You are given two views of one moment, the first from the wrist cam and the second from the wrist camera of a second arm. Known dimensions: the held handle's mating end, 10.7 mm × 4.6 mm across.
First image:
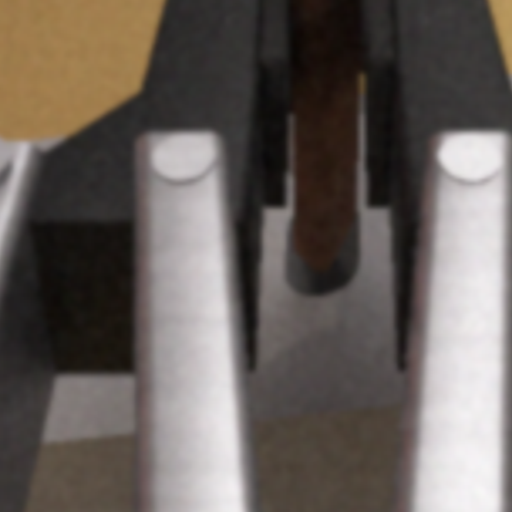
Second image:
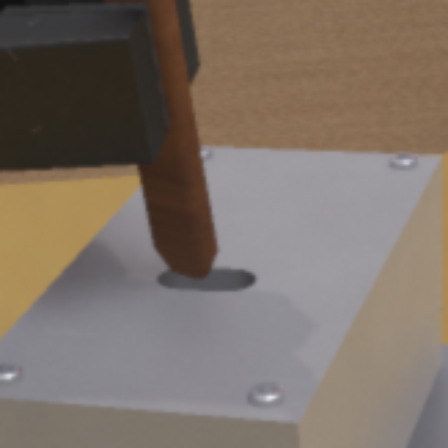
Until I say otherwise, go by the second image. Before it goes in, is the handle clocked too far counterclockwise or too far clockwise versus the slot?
clockwise
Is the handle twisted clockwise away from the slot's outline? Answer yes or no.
Yes
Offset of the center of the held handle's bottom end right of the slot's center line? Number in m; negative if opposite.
-0.0023
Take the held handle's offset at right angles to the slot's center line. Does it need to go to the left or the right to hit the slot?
right
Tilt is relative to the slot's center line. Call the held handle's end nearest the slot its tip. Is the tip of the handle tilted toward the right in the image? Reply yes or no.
yes
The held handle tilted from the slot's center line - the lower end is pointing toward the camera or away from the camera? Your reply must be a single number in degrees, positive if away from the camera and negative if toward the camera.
11
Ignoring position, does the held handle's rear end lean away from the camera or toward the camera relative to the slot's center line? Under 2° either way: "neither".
toward
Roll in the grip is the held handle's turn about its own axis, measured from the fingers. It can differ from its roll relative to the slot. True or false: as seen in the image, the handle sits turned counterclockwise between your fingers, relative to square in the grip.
False
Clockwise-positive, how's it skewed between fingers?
+24°
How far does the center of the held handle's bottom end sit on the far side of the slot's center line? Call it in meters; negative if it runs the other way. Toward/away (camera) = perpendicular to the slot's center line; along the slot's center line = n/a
-0.0001
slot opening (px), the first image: (322, 244)
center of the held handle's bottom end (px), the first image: (326, 249)
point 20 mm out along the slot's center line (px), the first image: (282, 113)
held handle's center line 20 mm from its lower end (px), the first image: (326, 119)
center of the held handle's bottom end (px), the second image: (189, 270)
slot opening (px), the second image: (206, 278)
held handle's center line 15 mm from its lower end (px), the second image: (173, 181)
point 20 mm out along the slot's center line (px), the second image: (198, 146)
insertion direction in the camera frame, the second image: [0.07, 0.88, 0.47]
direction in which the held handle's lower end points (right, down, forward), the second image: [0.17, 0.76, 0.62]
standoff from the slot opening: 0.0015 m
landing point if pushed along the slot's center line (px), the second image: (190, 280)
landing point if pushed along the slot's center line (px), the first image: (329, 258)
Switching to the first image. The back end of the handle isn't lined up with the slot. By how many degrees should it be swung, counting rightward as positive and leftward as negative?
-11°
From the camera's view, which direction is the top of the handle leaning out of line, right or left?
Right
